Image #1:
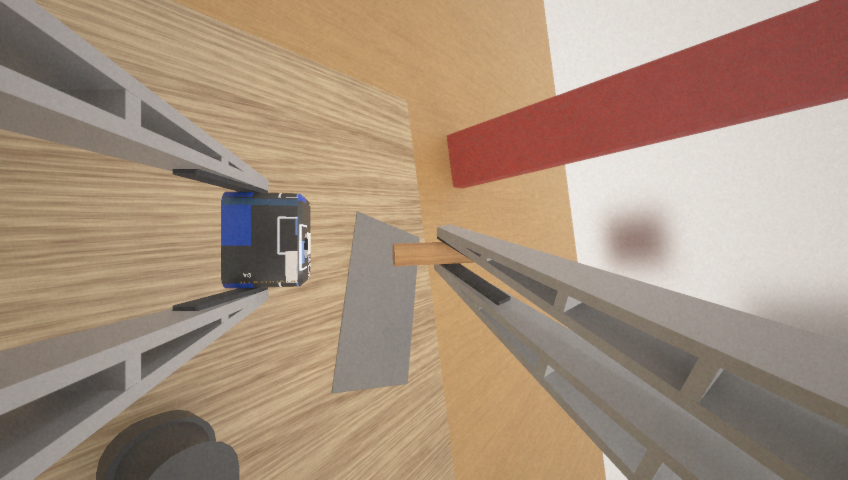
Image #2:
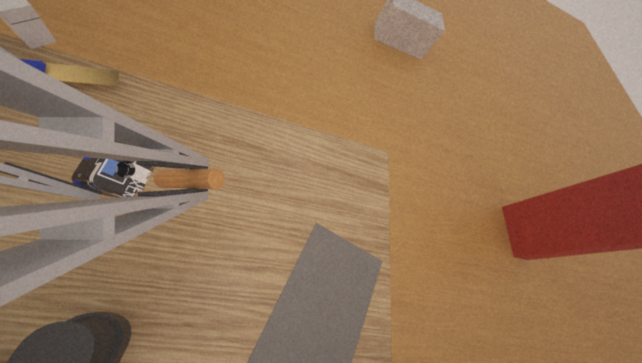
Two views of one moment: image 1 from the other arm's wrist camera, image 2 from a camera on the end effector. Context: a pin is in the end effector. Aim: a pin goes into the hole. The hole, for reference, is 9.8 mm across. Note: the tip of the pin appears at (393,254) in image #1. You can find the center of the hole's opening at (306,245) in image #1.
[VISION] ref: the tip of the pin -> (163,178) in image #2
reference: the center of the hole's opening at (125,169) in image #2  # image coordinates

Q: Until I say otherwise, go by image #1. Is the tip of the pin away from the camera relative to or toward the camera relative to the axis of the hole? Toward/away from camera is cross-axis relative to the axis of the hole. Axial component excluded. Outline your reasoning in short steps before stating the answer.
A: Image #1: tip at (393,254), hole at (306,245)
Image #2: tip at (163,178), hole at (125,169)
Let g be the gap along the axis, d the offset away from image #1's camera, and s the offset downward in image #1
s ≈ 3.7 mm
In image #1 it looks 32.9 mm out along the axis: 0.99 g + 0.14 d = 32.9
In image #2 it looks 14.7 mm out along the axis: 0.44 g + 0.8 d - 0.41 s = 14.7
Solving: g = 32.9 mm, d = 2.2 mm
Final answer: Away
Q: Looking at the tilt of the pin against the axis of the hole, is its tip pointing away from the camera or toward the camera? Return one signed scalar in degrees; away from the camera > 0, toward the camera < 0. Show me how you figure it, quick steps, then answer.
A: Tip at (393,254)
20 mm back along its center line: (442,253)
If it were straight, that would be at (441,254)
The difference has a component of 0.2 px toward the camera
At about 0.65 px/mm, that's 0.2 / 0.65 = 0.3 mm
Its tail end leans asin(0.3 / 20) = 1° that way, so its tip points away from the camera
Final answer: +1
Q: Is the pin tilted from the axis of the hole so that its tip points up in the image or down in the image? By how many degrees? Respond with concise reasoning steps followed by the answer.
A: Tip at (393,254)
20 mm back along its center line: (442,253)
If it were straight, that would be at (441,254)
The difference has a component of 1.4 px up in the image
At about 2.42 px/mm, that's 1.4 / 2.42 = 0.6 mm
Its tail end leans asin(0.6 / 20) = 2° that way, so its tip points down in the image
Final answer: 2° down
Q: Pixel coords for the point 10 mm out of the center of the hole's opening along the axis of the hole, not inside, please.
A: (334,245)
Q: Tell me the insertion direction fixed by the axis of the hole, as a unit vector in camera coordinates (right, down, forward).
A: [-0.98, 0.00, -0.21]
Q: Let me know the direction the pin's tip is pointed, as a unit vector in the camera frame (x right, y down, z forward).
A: [-0.98, 0.03, -0.20]
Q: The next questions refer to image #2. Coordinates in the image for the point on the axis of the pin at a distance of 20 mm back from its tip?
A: (189,178)
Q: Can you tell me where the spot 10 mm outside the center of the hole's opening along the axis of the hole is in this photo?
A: (136,169)
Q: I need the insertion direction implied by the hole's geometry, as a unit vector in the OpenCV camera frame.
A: [-0.91, -0.04, 0.42]
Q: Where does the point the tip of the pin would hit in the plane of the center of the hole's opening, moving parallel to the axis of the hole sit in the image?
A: (126,176)
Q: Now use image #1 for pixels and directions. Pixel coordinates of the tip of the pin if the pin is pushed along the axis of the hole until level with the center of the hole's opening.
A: (306,255)
